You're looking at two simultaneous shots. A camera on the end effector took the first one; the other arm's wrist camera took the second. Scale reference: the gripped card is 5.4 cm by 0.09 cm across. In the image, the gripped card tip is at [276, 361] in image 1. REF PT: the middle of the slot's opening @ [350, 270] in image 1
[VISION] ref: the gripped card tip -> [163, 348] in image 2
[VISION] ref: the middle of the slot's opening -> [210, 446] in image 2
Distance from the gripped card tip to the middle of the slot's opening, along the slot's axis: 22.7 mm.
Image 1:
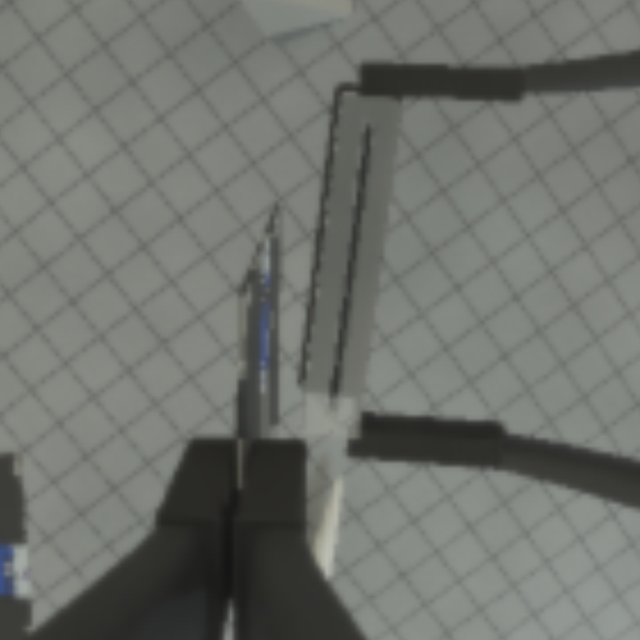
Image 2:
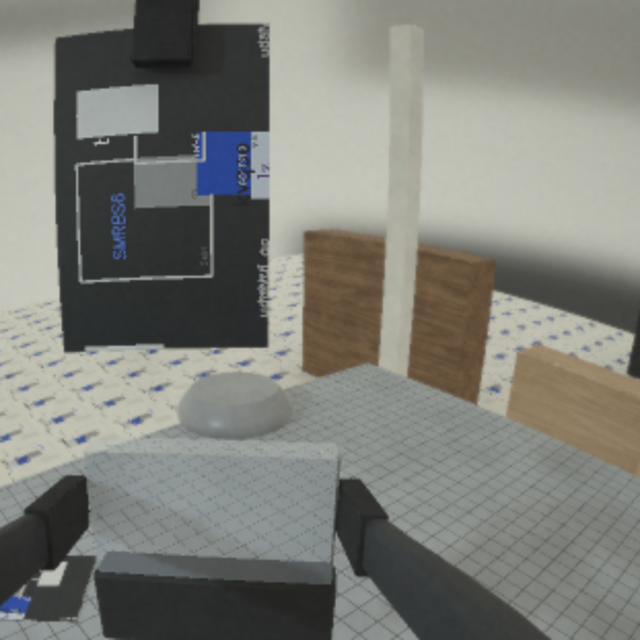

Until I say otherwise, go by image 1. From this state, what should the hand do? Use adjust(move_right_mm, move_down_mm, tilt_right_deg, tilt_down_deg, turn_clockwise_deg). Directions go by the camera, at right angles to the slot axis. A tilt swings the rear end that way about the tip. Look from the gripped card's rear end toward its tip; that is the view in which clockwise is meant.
adjust(12.7, -12.1, 0, 0, 6)
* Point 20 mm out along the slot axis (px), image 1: [351, 289]
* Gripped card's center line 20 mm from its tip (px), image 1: [270, 390]
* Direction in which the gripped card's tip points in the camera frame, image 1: [0.05, -0.30, 0.95]
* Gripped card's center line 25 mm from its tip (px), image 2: [160, 253]
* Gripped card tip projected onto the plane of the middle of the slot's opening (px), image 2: [167, 431]
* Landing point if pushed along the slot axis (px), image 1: [281, 333]
